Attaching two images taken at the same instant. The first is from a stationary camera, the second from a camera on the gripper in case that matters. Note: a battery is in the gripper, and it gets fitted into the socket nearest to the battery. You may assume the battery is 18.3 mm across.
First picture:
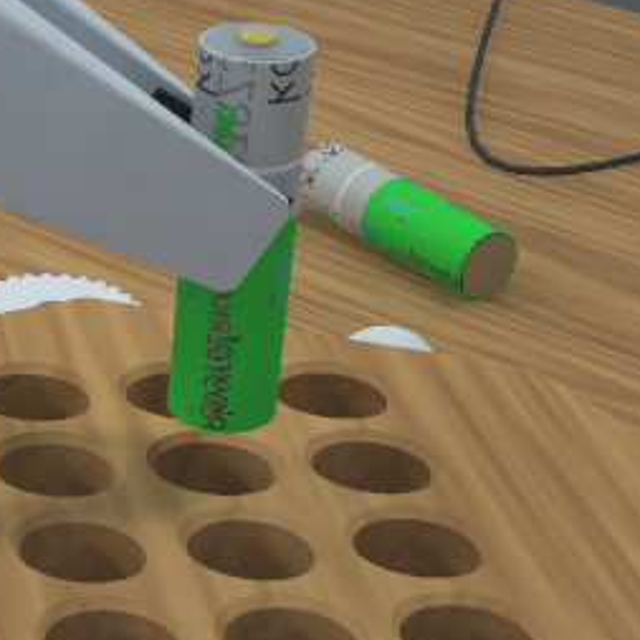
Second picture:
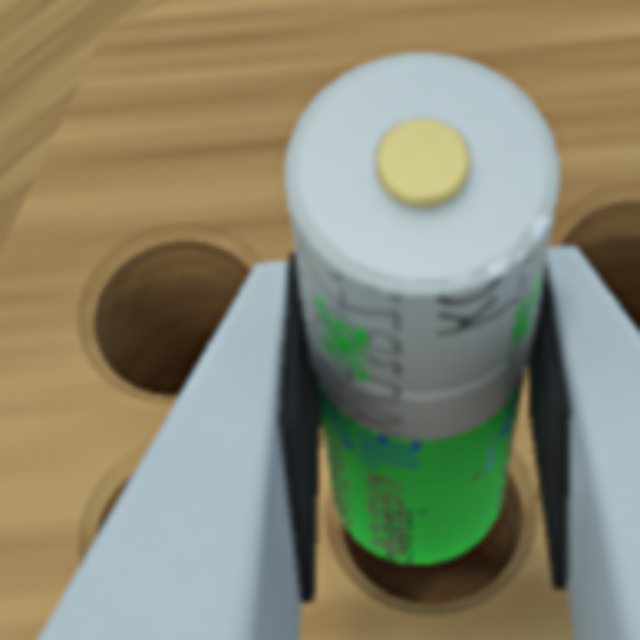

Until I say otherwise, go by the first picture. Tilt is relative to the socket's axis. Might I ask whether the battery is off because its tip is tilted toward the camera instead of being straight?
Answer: No

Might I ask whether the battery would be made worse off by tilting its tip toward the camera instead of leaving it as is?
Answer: No

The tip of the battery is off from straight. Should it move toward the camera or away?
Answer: toward

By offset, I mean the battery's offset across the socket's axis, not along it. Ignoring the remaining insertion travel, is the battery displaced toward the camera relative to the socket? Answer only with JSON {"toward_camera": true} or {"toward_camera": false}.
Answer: {"toward_camera": false}
